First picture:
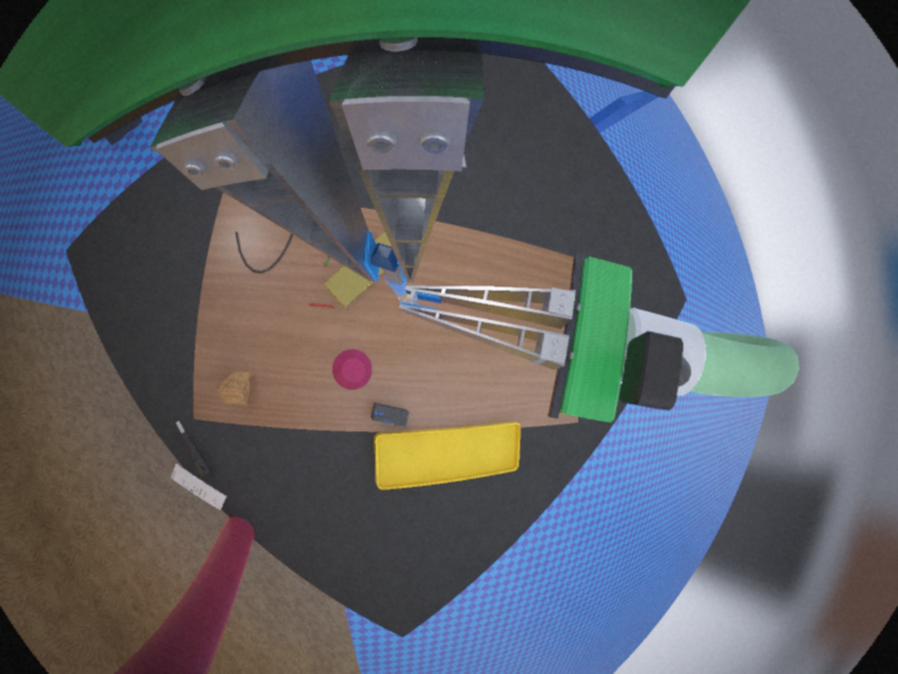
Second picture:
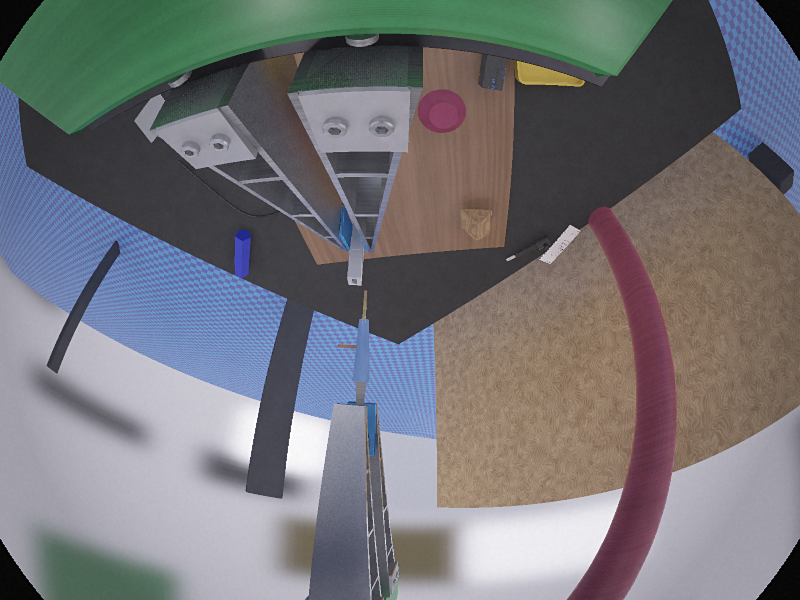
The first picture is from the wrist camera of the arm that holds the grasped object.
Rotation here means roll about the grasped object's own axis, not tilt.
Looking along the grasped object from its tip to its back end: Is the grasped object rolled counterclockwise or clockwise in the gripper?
counterclockwise

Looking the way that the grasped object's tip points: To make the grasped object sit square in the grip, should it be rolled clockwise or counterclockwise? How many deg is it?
counterclockwise, 17 degrees
